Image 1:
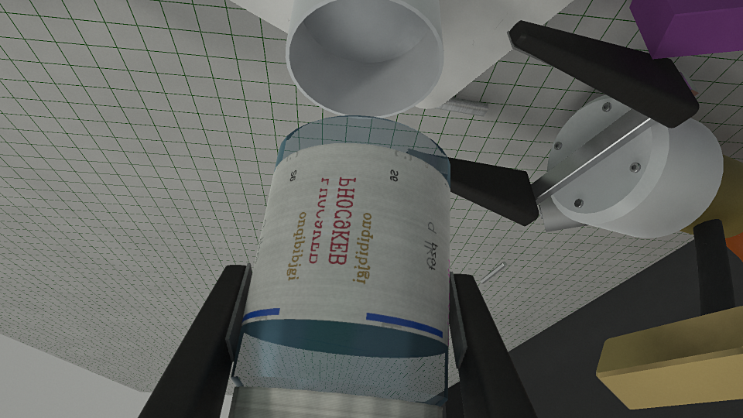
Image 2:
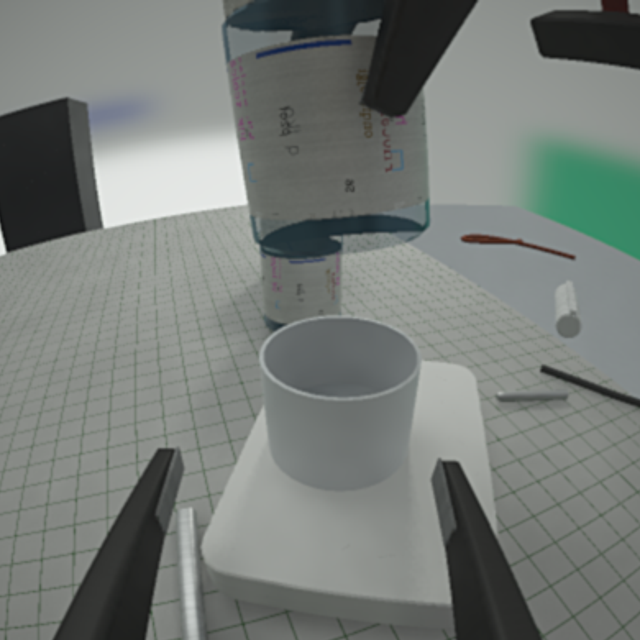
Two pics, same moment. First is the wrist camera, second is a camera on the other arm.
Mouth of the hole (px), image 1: (364, 65)
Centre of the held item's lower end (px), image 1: (364, 164)
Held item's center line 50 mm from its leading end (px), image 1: (347, 317)
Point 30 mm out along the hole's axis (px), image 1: (362, 126)
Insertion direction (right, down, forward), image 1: [0.02, -0.86, 0.51]
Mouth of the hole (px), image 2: (340, 351)
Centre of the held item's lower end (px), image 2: (341, 231)
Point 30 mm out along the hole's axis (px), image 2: (342, 274)
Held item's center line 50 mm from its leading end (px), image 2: (325, 74)
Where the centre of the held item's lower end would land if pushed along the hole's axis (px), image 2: (339, 353)
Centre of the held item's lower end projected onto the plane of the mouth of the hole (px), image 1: (367, 67)

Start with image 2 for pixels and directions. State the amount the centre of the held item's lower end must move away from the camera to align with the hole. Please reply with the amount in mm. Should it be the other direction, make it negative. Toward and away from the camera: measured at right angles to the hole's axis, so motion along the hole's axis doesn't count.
1.6

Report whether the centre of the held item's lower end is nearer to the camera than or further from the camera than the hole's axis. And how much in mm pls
Nearer, 1.6 mm

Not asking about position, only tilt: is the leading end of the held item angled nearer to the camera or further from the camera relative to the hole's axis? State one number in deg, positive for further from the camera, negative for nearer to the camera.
-1.1

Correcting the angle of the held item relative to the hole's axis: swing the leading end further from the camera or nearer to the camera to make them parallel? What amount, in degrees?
Further, 1.1 degrees

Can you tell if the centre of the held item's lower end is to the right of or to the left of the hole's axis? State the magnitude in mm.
Left, 0.3 mm

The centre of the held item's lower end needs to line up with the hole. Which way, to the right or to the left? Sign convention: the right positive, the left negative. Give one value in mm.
0.3

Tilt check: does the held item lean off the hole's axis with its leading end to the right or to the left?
Right

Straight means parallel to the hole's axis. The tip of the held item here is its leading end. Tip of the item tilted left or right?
Right
